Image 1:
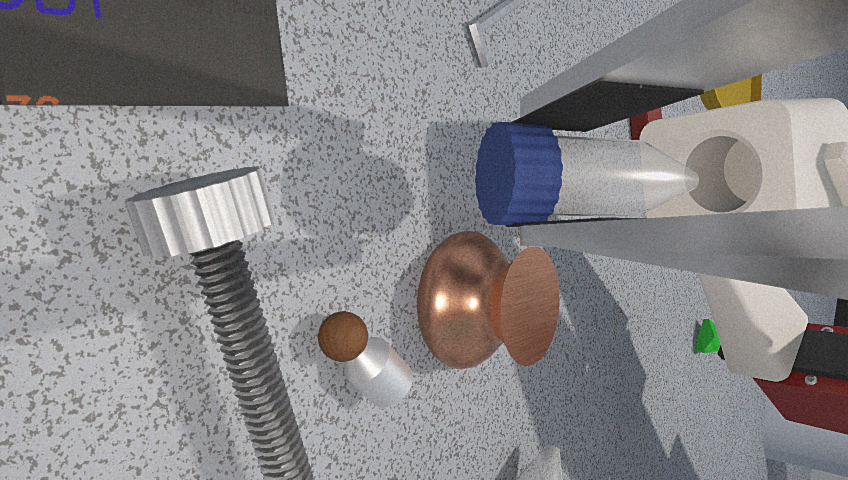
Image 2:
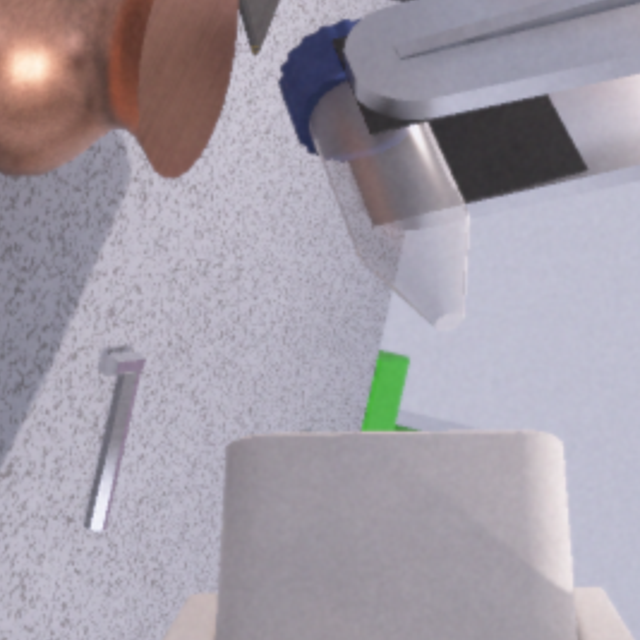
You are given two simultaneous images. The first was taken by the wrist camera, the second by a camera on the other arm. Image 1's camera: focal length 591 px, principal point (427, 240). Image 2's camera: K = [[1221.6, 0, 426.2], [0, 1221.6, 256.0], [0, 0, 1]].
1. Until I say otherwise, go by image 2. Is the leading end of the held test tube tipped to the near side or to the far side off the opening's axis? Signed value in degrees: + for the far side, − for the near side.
-8
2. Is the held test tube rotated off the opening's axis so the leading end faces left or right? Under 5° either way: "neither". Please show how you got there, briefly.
Leading end at (449, 321)
30 mm back along its center line: (389, 177)
If it were straight, that would be at (444, 155)
The difference has a component of 55.6 px left
At about 6.02 px/mm, that's 55.6 / 6.02 = 9.2 mm
Its back end leans asin(9.2 / 30) = 18° that way, so its leading end points right
Answer: right
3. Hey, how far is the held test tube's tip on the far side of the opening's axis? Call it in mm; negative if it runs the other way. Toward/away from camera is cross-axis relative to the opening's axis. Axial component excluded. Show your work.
Image 2: leading end at (449, 321), opening at (408, 468)
Image 1: leading end at (692, 180), opening at (715, 175)
Let g be the gap along the axis, d the offset away from image 2's camera, and s the offset to the right in image 2
s ≈ 6.6 mm
In image 2 it looks 22.1 mm out along the axis: 0.95 g - 0.3 d + 0.01 s = 22.1
In image 1 it looks 0.5 mm across the axis (down is positive): -1.0 d + 0.09 s = 0.5
Solving: g = 23.2 mm, d = 0.1 mm
Answer: 0.1
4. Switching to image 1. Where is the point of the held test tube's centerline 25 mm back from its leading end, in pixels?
(609, 177)
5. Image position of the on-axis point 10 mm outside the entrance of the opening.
(696, 178)
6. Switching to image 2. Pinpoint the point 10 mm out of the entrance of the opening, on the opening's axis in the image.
(407, 403)
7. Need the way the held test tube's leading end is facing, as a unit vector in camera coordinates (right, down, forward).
[0.33, 0.77, -0.55]
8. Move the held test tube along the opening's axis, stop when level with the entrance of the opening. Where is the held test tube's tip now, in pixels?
(454, 467)
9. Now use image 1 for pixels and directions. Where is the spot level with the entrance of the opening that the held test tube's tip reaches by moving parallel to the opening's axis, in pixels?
(738, 173)
